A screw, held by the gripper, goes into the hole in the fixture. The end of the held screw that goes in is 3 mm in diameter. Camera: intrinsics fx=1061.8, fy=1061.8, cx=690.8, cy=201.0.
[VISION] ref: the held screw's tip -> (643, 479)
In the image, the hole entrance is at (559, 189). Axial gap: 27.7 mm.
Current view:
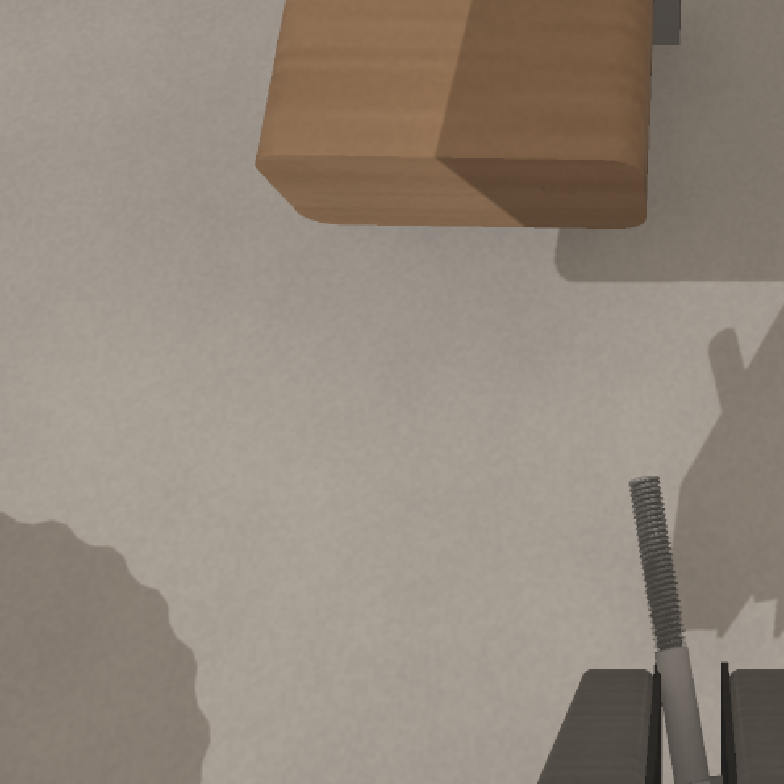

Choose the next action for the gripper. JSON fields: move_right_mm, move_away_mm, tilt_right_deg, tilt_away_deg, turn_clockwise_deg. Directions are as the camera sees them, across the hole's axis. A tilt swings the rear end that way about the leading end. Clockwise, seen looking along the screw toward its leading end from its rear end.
{"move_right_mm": -9.3, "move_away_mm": -0.8, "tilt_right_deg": -11, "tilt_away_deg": 4, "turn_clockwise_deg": 0}

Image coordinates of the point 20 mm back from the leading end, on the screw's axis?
(682, 720)

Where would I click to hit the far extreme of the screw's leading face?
(643, 482)

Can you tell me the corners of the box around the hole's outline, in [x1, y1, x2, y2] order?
[541, 182, 577, 196]

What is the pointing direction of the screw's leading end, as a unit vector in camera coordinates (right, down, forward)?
[-0.18, -0.89, 0.42]

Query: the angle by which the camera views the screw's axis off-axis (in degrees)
79.1°

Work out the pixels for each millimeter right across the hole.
10.1

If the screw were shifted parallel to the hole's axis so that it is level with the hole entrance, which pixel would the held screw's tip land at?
(652, 197)
